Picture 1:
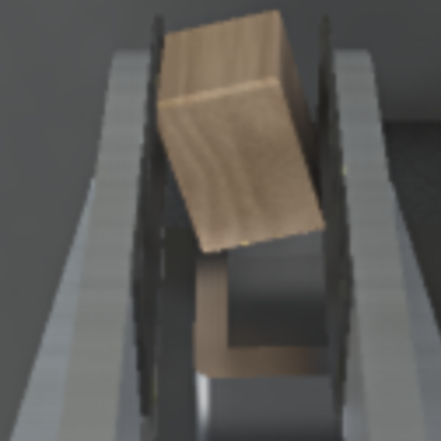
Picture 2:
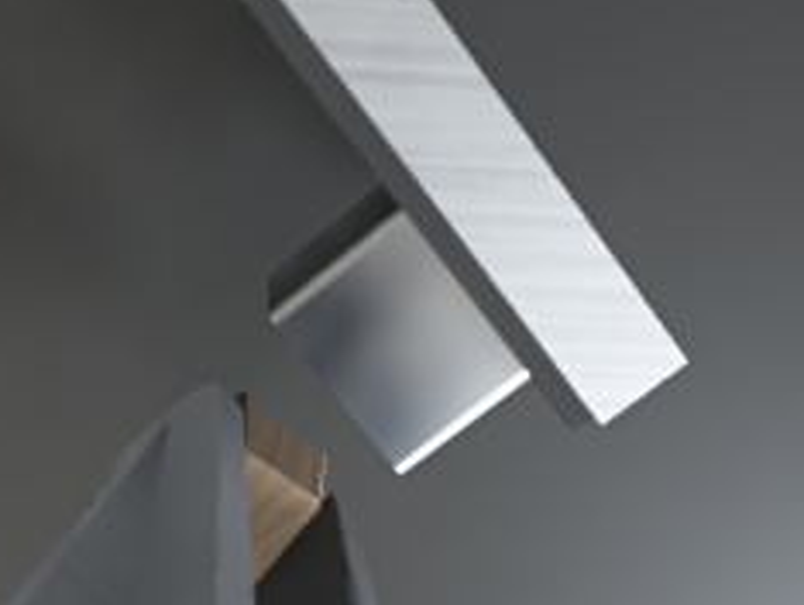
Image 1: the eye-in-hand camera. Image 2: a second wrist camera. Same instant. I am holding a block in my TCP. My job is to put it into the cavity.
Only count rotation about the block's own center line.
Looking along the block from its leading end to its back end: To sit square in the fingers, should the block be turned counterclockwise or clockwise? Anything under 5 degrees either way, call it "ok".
ok
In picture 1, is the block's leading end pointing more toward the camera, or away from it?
Away
